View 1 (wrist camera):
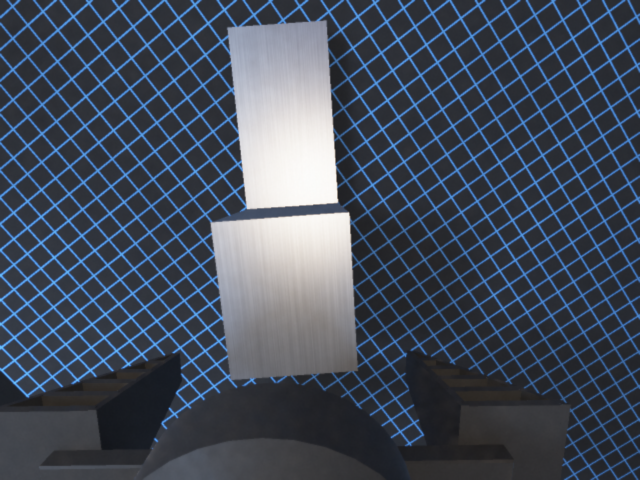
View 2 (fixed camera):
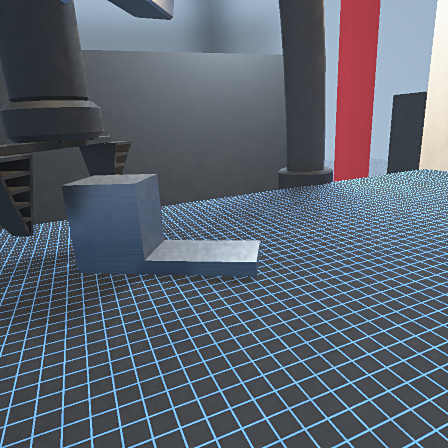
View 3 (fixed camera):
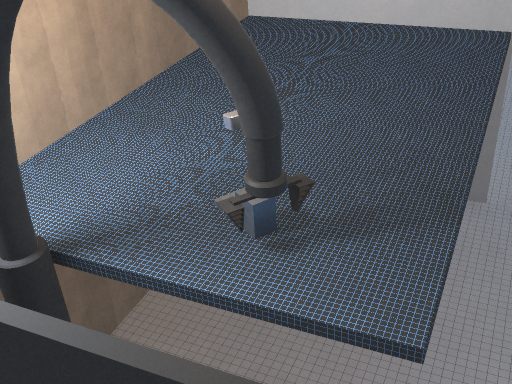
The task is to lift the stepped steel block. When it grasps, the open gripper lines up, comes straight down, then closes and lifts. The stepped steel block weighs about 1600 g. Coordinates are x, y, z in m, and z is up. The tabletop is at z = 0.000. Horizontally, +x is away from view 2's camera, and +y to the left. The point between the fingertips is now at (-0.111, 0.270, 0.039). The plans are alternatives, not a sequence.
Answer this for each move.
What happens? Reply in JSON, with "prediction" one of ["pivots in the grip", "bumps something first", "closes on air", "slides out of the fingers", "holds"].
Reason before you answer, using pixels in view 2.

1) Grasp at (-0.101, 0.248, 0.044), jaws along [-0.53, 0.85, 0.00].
Open fingertips: (36, 215) and (158, 195)
Their height above the table: 0.044 m
Way in: clear.
The fingers overlap it by 0.023 m from their tips.
They meet a corner or a slope.
That's too steep for friction to hold.
Answer: {"prediction": "slides out of the fingers"}

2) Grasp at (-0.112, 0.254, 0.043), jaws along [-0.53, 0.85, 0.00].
Open fingertips: (20, 221) and (150, 199)
Their height above the table: 0.043 m
Way in: clear.
The fingers overlap it by 0.024 m from their tips.
They meet a corner or a slope.
That's too steep for friction to hold.
Answer: {"prediction": "slides out of the fingers"}
